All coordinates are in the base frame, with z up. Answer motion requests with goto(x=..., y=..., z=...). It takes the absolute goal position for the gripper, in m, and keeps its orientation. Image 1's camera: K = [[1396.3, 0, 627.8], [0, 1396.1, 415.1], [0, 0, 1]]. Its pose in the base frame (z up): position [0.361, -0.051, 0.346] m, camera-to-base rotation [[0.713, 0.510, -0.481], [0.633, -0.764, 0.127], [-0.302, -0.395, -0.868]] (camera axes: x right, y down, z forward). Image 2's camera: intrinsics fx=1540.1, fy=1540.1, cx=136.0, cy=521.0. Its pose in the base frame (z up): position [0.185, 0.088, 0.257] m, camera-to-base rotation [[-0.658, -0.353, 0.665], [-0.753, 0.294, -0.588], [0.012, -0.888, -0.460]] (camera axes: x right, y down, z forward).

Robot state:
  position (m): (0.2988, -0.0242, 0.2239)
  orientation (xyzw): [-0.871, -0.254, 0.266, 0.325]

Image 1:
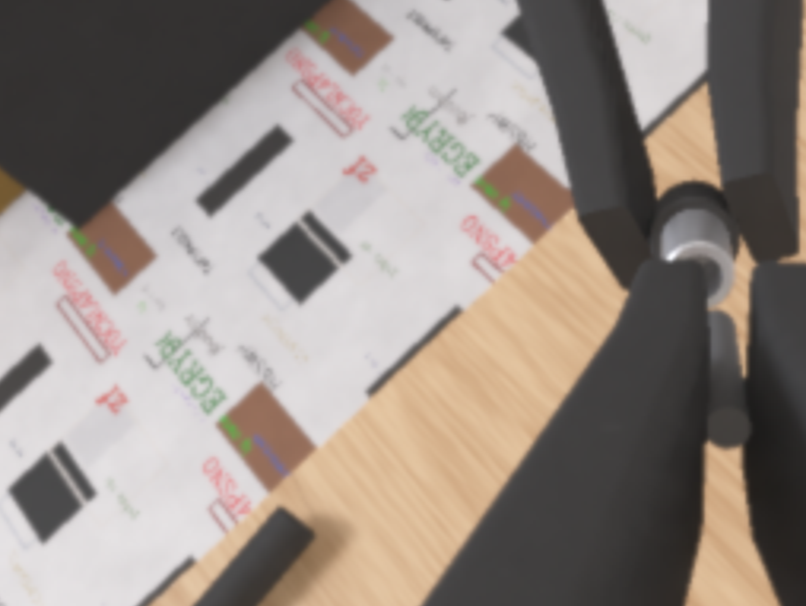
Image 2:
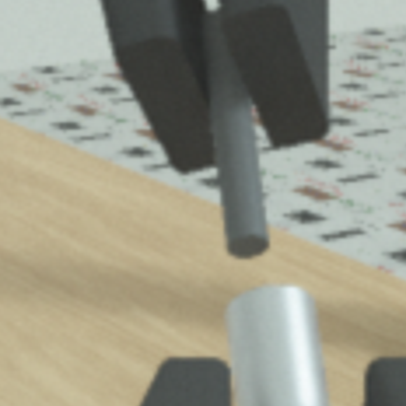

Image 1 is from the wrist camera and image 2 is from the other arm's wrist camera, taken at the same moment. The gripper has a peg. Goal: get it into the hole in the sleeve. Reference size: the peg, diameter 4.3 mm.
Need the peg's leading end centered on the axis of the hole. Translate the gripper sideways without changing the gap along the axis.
goto(x=0.2967, y=-0.0234, z=0.2265)
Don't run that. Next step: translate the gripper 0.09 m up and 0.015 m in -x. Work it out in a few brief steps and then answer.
Now at (0.2988, -0.0242, 0.2239)
Move by (-0.0150, 0.0000, 0.0900)
x: 0.2988 - 0.0150 = 0.2838
y: -0.0242 + 0.0000 = -0.0242
z: 0.2239 + 0.0900 = 0.3139
Answer: goto(x=0.2838, y=-0.0242, z=0.3139)
